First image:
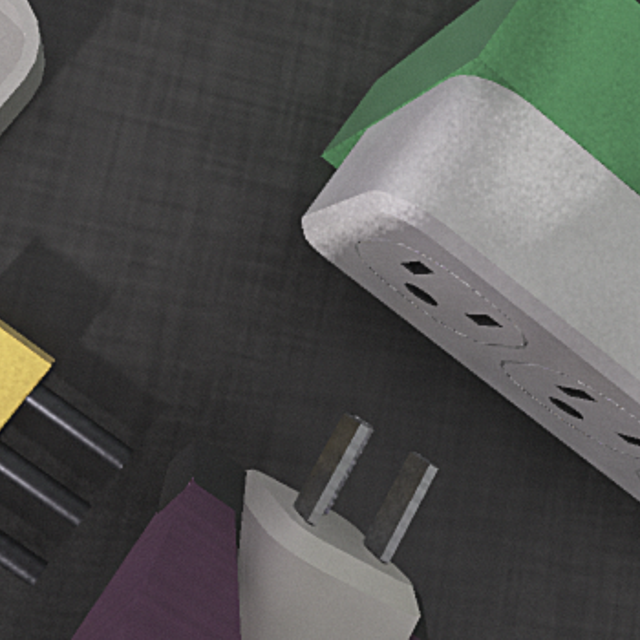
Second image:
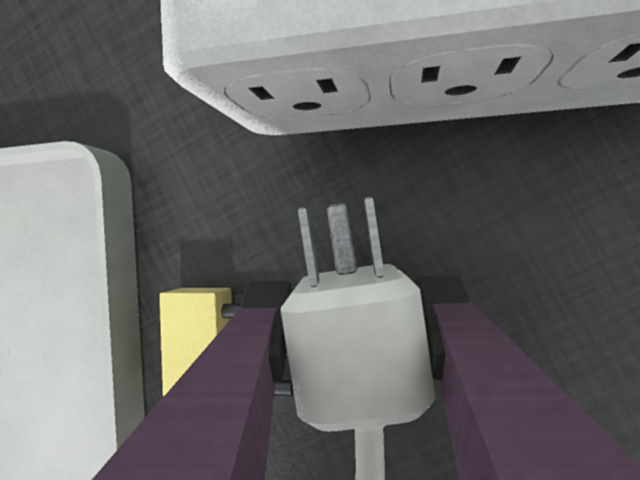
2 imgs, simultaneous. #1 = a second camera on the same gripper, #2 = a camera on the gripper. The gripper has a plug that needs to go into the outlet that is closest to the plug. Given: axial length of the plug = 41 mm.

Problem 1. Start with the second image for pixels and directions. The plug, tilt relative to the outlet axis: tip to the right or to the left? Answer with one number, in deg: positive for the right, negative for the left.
-6
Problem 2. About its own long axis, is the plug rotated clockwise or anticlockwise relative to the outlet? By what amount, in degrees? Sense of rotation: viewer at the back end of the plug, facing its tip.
clockwise, 7 degrees
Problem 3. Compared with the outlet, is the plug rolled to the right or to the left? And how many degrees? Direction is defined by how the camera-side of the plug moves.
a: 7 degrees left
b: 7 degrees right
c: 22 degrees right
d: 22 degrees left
b
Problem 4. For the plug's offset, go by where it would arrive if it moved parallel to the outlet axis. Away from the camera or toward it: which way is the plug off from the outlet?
away
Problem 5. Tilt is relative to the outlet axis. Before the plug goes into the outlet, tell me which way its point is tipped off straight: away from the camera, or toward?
Toward
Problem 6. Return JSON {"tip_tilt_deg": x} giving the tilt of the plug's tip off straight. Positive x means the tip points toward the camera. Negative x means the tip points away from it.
{"tip_tilt_deg": 2}
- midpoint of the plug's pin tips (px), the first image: (377, 429)
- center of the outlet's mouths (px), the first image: (436, 294)
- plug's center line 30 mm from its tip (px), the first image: (275, 615)
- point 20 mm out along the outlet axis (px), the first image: (362, 406)
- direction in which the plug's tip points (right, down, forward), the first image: [0.50, -0.85, 0.18]
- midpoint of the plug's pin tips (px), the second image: (335, 203)
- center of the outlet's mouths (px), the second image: (300, 97)
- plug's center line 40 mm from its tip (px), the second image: (364, 392)
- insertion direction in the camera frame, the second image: [-0.04, -1.00, -0.01]
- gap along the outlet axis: 21 mm
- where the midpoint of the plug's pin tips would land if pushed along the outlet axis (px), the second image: (331, 101)
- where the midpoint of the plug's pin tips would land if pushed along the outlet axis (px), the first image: (451, 315)
